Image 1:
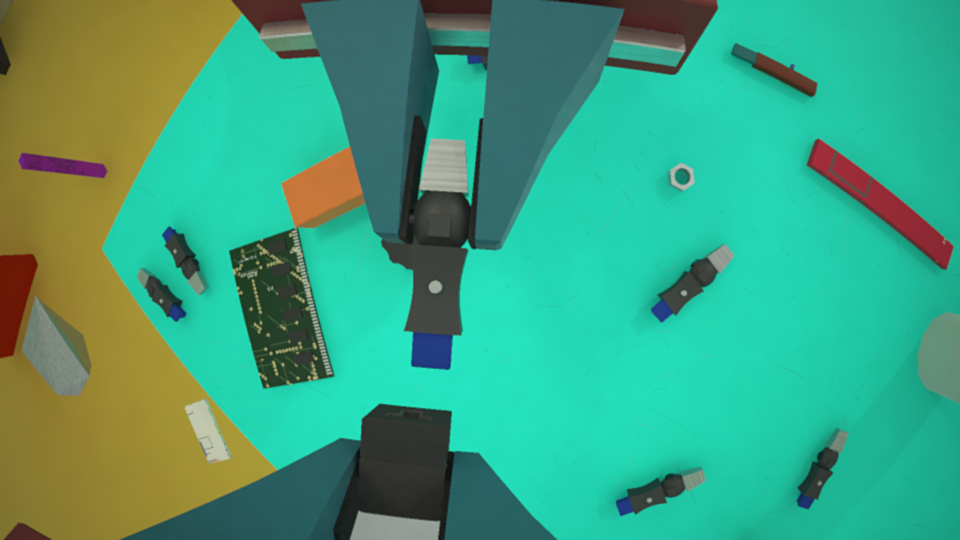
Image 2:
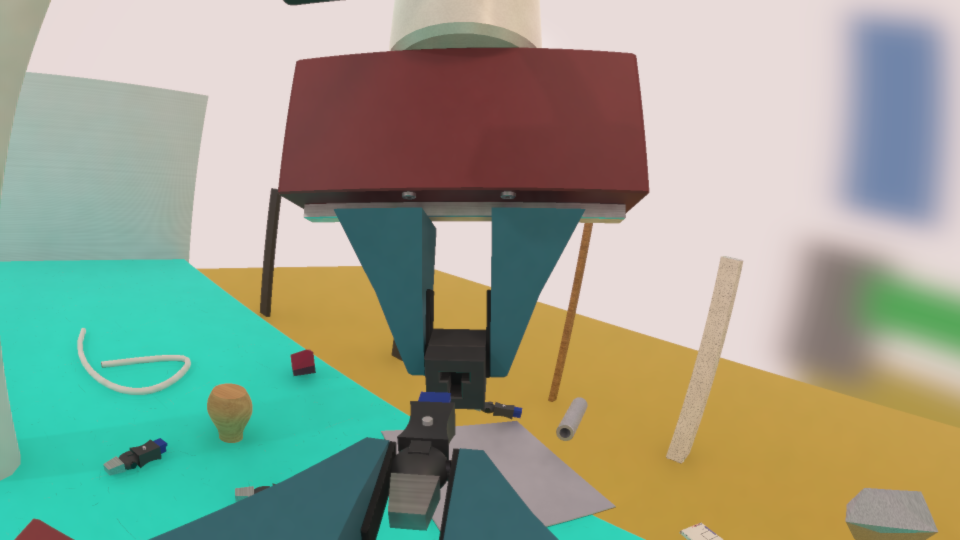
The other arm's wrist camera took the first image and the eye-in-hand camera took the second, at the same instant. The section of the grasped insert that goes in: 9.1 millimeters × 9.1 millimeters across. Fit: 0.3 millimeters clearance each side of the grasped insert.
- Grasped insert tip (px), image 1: (432, 364)
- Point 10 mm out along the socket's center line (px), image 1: (413, 373)
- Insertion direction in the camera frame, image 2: [0.05, -0.32, 0.95]
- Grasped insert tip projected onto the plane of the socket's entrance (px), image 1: (428, 416)
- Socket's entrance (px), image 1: (410, 413)
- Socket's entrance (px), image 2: (454, 385)
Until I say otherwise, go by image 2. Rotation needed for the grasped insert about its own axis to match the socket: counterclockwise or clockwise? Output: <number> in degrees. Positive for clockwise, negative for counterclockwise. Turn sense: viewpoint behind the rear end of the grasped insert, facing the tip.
-0.6
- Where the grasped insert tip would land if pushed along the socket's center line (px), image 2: (441, 383)
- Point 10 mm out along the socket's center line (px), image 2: (451, 402)
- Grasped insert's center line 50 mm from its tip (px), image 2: (410, 509)
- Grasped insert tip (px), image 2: (436, 404)
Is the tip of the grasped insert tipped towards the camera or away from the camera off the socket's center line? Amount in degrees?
Away, 6.0 deg
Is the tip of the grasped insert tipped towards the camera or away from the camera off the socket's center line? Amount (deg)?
Away, 6.0 deg
